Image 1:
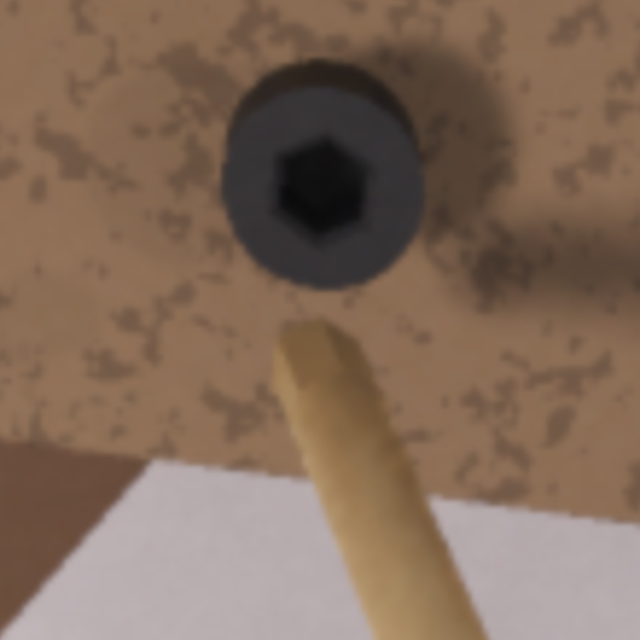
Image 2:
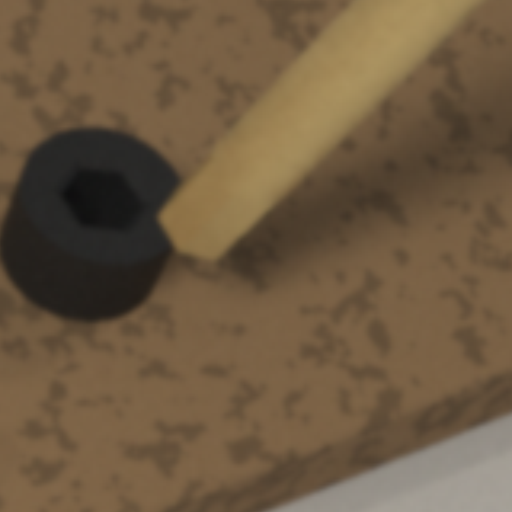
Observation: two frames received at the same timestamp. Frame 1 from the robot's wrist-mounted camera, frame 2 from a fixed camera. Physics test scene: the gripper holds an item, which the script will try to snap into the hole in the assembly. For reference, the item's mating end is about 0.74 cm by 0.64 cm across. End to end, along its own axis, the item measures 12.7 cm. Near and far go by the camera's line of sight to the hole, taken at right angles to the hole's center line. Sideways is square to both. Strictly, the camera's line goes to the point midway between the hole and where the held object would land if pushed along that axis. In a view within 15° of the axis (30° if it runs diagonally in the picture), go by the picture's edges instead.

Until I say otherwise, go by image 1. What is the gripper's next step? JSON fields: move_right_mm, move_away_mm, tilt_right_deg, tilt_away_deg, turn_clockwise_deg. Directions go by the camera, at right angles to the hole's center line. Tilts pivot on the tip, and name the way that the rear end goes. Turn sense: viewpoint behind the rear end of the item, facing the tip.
{"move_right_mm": 1.0, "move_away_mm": -10.7, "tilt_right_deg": -10, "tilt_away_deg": -10, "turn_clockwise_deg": 1}
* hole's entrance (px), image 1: (323, 190)
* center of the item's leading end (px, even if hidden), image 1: (313, 357)
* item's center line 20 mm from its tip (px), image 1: (365, 481)
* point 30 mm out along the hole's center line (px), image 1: (326, 300)
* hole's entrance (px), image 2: (103, 194)
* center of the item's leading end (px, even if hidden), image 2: (192, 228)
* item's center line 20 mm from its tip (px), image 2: (312, 107)
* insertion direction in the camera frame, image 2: [-0.07, 0.55, 0.83]
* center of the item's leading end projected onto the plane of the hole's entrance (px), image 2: (167, 281)
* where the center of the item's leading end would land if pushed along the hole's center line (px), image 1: (313, 324)

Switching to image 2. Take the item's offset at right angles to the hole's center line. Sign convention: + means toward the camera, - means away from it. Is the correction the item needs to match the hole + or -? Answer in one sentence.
The correction is -.

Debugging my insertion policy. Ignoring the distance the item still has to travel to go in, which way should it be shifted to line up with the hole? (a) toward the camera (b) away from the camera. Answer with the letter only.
b

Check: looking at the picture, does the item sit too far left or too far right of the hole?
Too far right
